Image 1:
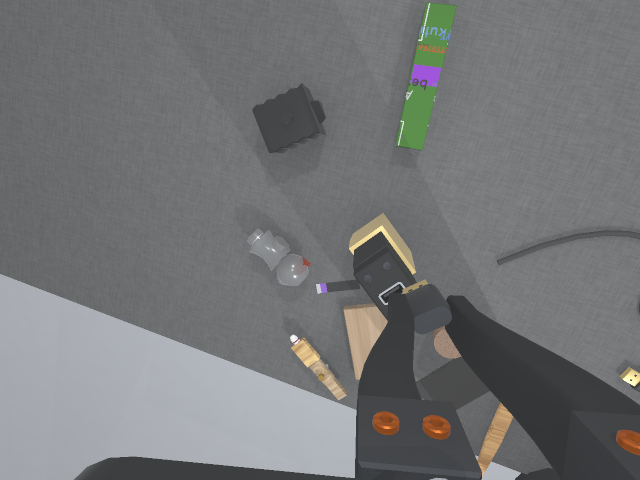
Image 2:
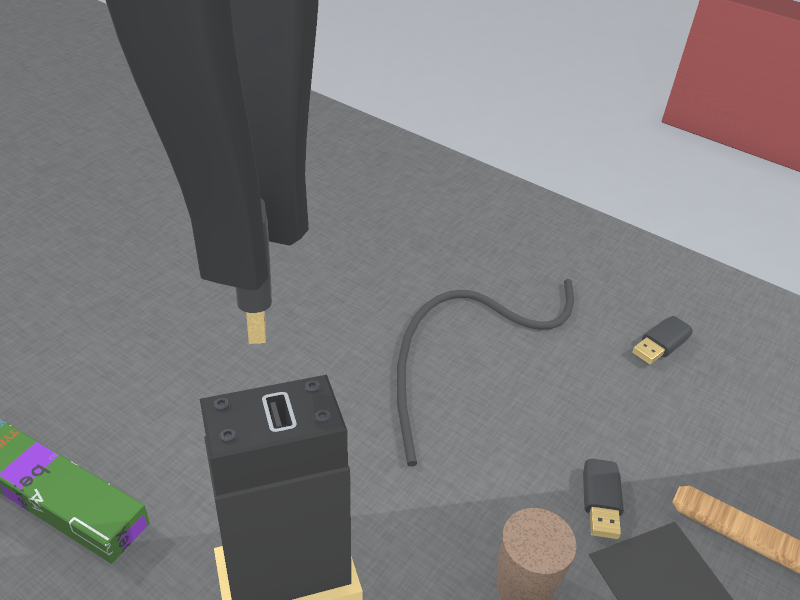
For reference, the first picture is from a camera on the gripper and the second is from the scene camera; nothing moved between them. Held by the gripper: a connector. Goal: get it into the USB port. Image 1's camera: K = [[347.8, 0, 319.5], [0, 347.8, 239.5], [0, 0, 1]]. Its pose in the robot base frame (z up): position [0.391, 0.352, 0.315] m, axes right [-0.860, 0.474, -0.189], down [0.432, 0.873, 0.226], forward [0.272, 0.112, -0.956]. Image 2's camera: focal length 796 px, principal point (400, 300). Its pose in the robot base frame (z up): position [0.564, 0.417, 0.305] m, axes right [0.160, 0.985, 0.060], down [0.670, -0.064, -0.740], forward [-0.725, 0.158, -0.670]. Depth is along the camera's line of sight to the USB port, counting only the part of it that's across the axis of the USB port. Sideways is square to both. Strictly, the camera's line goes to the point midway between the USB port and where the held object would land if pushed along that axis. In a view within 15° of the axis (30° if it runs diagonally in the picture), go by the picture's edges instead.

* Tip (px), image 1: (415, 288)
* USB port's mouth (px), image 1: (392, 293)
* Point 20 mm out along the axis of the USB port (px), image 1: (396, 306)
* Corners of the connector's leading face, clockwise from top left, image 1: (401, 289), (425, 279), (429, 287), (406, 297)
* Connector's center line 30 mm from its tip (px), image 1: (427, 313)
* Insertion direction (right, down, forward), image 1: [0.11, -0.17, 0.98]
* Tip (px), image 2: (257, 329)
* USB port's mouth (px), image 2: (279, 411)
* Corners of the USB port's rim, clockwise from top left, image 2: (265, 397), (283, 394), (293, 425), (274, 429)
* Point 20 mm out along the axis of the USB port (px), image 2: (274, 356)
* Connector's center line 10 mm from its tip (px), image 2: (255, 300)
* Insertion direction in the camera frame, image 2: [-0.03, 0.80, 0.60]
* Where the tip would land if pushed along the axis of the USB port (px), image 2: (262, 382)
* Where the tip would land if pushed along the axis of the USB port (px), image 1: (409, 277)
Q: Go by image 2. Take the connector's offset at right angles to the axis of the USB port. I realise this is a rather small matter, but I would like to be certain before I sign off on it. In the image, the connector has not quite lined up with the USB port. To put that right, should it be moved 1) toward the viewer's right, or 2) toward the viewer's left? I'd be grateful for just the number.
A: 1
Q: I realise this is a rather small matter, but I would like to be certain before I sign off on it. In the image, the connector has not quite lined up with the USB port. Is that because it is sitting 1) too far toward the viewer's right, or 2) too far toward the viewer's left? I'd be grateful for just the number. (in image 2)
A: 2
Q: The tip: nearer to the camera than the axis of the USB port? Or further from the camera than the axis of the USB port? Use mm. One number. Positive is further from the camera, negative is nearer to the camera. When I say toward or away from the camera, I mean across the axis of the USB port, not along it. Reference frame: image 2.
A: 12.2
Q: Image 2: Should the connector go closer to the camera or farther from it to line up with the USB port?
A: Closer
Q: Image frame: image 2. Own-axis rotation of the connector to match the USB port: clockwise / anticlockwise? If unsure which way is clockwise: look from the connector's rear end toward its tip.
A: Anticlockwise
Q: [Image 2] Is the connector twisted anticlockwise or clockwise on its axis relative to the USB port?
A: Clockwise
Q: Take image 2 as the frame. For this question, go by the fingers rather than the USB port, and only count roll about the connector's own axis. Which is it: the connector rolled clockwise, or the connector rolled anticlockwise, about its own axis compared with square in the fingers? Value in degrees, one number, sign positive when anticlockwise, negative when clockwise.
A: 28
